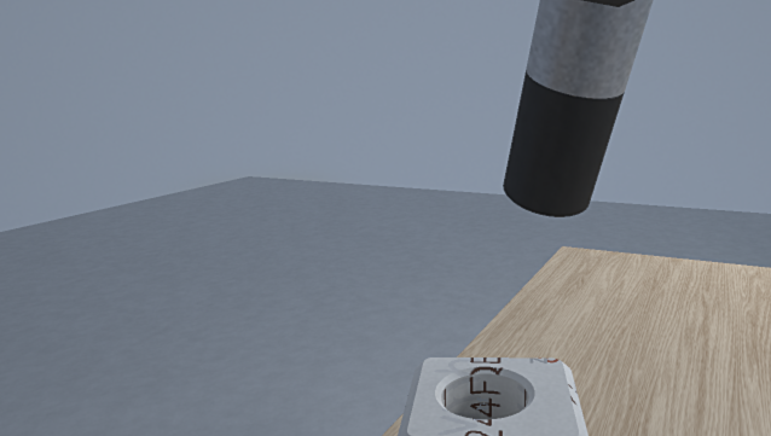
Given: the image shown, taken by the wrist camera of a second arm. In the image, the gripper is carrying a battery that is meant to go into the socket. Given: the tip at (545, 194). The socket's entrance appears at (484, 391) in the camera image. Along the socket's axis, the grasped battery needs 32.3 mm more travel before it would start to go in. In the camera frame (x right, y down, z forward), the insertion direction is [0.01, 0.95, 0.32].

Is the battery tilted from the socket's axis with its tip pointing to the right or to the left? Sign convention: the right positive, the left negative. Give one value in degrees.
-10
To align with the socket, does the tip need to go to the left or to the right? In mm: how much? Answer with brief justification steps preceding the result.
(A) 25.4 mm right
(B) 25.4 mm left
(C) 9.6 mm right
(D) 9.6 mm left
Tip at (545, 194), socket at (484, 391)
Gap along the axis ≈ 32.3 mm
Pushed straight in, it lands at (540, 370)
Its miss has a component of 55.0 px to the right
Scale that way ≈ 5.74 px/mm
Offset = 55.0 / 5.74 = 9.6 mm
Answer: D
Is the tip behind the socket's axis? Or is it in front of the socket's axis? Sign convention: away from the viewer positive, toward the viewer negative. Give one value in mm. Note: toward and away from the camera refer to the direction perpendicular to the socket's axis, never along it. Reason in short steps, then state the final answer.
Tip at (545, 194), socket at (484, 391)
Gap along the axis ≈ 32.3 mm
Pushed straight in, it lands at (540, 370)
Its miss has a component of 21.8 px away from the viewer
Scale that way ≈ 2.92 px/mm
Offset = 21.8 / 2.92 = 7.5 mm
Answer: 7.5
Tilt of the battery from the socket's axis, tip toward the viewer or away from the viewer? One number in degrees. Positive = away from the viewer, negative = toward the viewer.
19
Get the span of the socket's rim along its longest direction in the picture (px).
88
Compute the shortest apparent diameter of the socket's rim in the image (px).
47
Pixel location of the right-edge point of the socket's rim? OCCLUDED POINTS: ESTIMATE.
(529, 392)
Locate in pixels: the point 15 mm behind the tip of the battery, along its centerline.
(568, 106)
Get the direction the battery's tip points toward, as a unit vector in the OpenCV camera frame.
[-0.14, 0.78, 0.61]
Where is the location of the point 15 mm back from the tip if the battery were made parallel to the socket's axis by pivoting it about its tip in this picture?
(548, 98)
